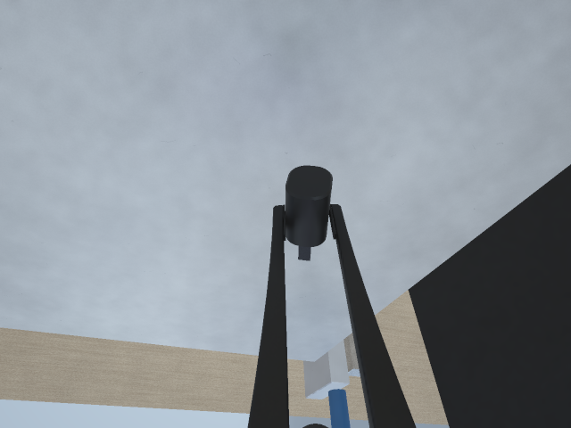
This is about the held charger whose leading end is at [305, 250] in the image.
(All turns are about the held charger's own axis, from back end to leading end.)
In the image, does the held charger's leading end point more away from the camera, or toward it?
away
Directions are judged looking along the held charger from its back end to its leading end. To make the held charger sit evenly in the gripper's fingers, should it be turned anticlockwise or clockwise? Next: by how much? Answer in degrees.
10.8° anticlockwise
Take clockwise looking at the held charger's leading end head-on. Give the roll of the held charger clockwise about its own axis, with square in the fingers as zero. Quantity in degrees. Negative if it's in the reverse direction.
-10.8
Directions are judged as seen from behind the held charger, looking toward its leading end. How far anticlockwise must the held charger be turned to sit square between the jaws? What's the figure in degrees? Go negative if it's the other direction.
10.8
